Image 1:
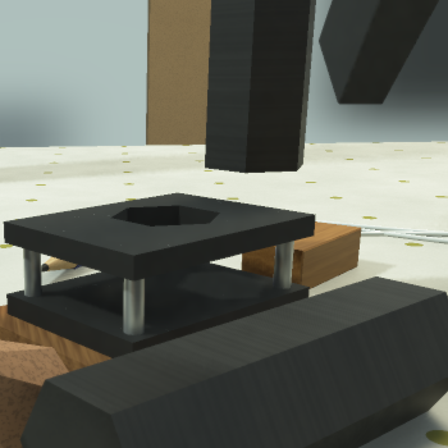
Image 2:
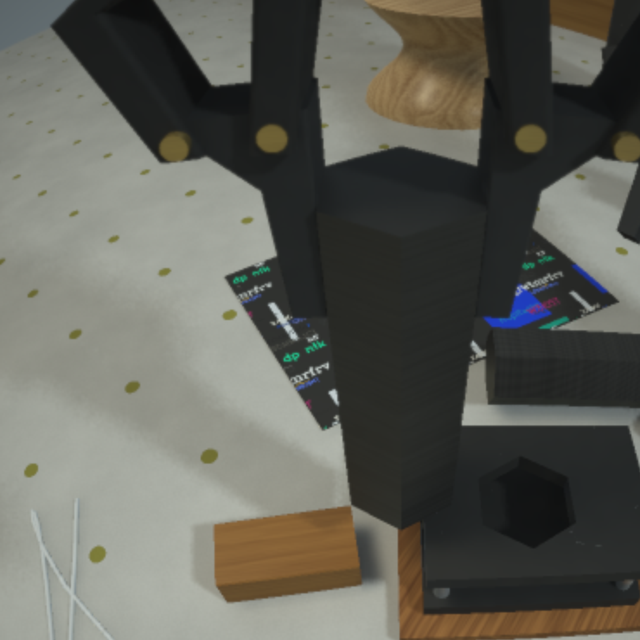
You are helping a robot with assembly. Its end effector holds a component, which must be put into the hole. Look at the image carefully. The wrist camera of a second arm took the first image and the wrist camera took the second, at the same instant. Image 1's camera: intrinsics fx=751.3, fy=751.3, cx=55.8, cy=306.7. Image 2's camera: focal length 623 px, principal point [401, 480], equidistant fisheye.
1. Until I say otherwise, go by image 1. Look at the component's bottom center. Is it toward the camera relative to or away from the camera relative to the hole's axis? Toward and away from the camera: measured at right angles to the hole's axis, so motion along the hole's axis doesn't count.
away
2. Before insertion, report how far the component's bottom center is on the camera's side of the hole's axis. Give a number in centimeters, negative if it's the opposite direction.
-2.75
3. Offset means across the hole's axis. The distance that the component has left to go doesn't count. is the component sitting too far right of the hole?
yes
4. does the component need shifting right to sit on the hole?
no
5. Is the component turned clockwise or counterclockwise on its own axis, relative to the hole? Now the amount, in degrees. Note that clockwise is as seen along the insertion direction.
clockwise, 1 deg
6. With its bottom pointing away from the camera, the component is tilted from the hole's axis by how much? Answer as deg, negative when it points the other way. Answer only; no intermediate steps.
0
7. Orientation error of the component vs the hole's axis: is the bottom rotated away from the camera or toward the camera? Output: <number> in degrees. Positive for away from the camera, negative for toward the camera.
0
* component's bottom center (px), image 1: [254, 166]
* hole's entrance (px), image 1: [165, 215]
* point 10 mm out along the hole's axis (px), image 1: [166, 179]
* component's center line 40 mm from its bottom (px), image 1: [262, 27]
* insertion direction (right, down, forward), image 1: [0.02, 0.95, 0.31]
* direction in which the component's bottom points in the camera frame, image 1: [0.02, 0.95, 0.31]
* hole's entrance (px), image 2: [526, 500]
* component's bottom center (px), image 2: [401, 480]
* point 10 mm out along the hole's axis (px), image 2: [532, 481]
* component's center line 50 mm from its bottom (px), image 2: [401, 353]
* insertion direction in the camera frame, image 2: [0.00, 0.54, 0.84]
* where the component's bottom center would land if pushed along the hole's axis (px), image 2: [401, 499]
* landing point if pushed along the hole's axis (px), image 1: [252, 199]
